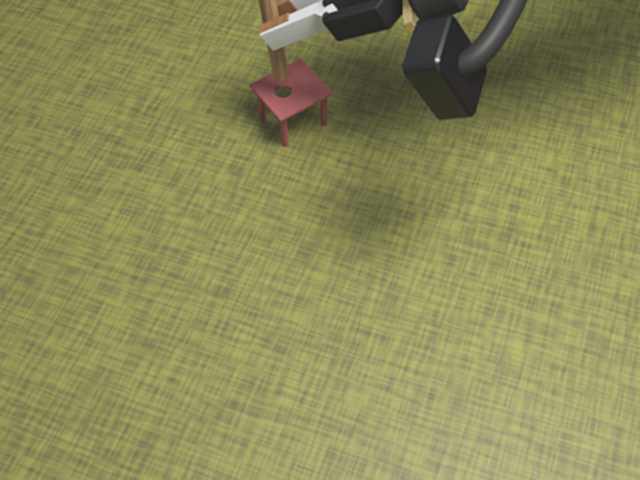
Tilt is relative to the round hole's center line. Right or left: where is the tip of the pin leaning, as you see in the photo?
right

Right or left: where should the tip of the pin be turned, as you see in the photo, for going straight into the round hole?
left
